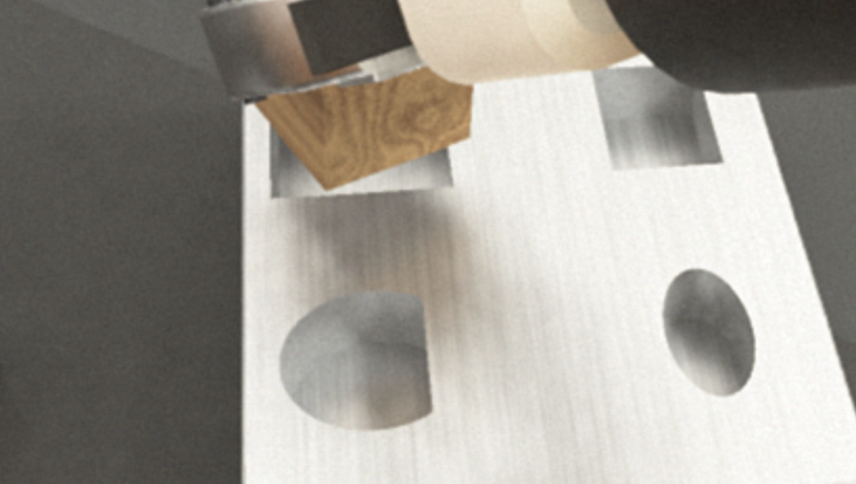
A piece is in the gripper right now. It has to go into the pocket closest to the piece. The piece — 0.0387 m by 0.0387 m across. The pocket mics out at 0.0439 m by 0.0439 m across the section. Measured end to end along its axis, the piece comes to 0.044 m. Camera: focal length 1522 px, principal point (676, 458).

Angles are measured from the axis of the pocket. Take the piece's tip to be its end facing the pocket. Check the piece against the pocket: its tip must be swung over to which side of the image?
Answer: Right
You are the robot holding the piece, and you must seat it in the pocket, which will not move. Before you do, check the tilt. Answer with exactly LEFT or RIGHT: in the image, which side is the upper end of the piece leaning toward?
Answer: RIGHT
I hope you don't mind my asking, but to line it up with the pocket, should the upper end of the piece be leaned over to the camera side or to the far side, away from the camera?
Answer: Far side
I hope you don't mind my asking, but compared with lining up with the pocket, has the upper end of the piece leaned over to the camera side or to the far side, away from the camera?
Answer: Camera side
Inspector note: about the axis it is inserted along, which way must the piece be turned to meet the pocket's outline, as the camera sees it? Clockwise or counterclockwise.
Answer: clockwise
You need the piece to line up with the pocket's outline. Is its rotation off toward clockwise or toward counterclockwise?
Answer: It's off toward counterclockwise.
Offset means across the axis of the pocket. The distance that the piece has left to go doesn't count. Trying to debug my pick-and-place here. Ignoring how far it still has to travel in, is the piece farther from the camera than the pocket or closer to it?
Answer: Closer
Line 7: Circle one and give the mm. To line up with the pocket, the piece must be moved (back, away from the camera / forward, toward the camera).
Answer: Back, away from the camera, 12.7 mm
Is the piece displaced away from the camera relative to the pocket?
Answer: No
